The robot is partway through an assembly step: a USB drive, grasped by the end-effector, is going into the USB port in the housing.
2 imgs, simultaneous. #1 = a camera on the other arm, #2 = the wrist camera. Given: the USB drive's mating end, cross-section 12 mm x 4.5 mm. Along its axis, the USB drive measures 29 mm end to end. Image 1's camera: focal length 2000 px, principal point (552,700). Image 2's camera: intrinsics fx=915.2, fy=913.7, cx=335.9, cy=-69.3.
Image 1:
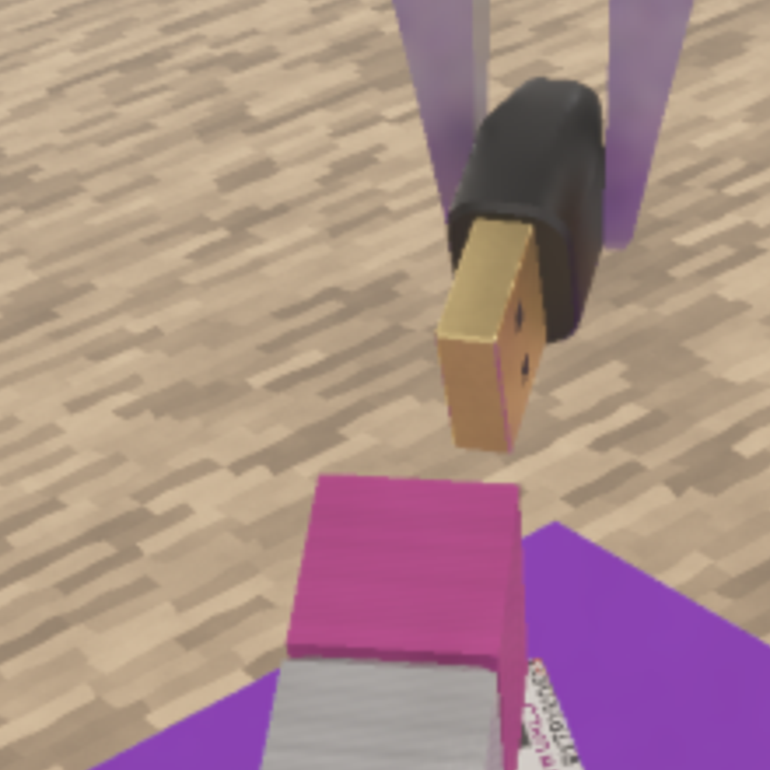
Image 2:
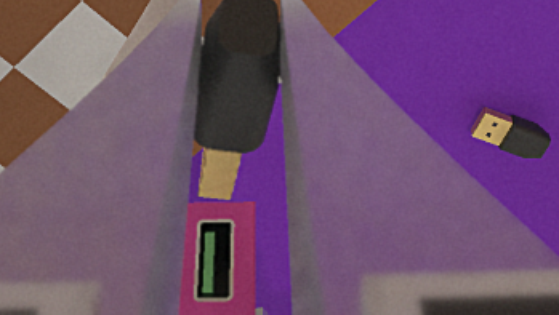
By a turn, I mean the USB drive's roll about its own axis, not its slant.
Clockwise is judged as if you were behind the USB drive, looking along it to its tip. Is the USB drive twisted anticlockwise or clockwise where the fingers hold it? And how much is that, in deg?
clockwise, 3.4°
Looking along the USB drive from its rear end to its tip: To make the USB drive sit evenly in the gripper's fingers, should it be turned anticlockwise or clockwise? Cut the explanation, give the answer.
anticlockwise
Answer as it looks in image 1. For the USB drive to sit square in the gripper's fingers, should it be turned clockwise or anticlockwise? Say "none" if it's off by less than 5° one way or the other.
none
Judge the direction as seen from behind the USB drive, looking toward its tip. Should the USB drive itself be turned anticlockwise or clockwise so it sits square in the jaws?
anticlockwise
